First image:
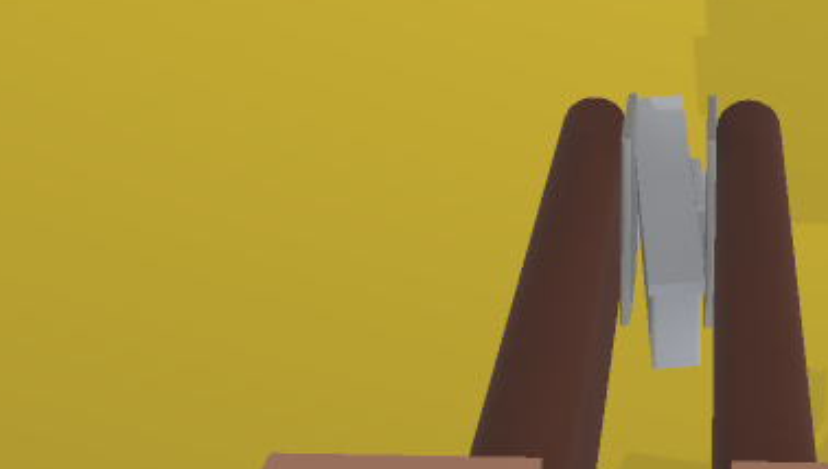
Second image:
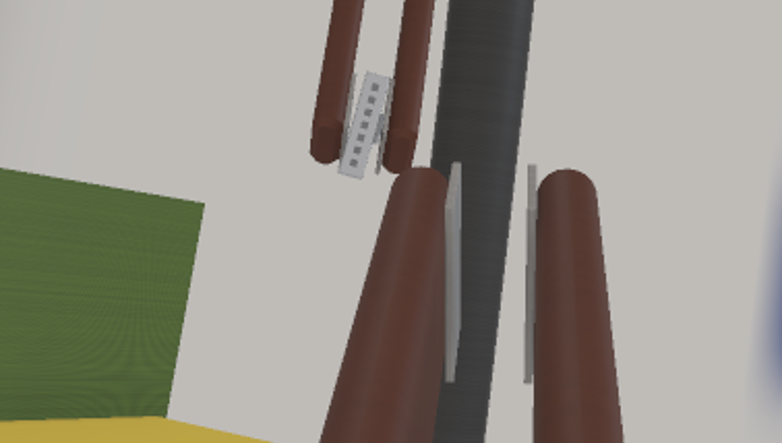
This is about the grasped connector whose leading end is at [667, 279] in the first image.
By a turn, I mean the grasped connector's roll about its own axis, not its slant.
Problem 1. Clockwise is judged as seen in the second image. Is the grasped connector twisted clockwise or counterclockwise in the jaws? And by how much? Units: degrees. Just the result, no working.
7° clockwise

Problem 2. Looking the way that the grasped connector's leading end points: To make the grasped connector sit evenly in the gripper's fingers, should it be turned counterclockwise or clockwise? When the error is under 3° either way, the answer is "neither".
clockwise

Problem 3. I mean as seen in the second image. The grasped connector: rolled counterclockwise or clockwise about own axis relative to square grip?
clockwise
